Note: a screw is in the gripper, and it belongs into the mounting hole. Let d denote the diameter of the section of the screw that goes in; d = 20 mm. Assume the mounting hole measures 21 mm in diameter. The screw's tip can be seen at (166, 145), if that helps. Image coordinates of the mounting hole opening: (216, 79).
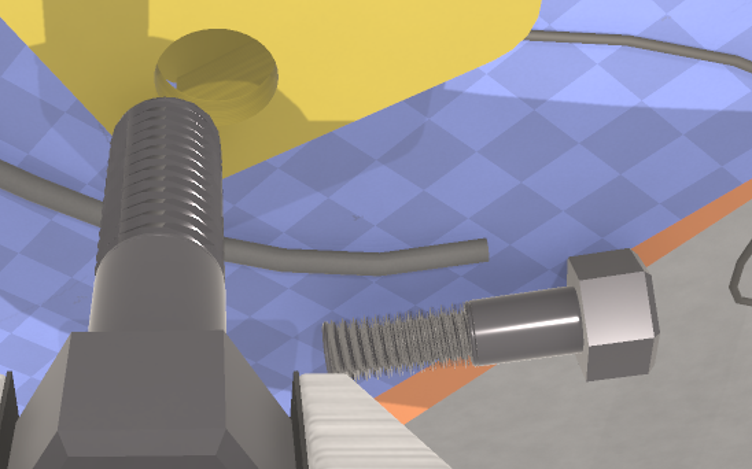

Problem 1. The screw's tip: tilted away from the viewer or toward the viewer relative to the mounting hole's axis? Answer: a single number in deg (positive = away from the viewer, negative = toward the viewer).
15
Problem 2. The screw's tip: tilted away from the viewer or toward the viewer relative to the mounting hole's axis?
Away
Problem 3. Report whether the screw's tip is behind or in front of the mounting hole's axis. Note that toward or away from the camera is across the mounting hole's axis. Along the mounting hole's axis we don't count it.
Behind
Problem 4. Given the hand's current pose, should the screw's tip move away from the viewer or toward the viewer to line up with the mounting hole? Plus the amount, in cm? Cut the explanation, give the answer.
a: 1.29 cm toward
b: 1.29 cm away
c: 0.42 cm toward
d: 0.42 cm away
a
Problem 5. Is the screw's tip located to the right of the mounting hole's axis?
No
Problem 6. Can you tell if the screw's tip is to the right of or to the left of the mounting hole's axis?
Left
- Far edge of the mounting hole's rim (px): (214, 125)
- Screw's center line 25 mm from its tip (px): (162, 223)
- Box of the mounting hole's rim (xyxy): [154, 28, 277, 125]
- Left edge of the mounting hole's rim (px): (154, 78)
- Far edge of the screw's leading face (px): (166, 189)
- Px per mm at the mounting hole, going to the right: 5.9
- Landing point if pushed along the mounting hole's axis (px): (166, 135)
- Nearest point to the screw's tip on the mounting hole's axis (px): (216, 89)
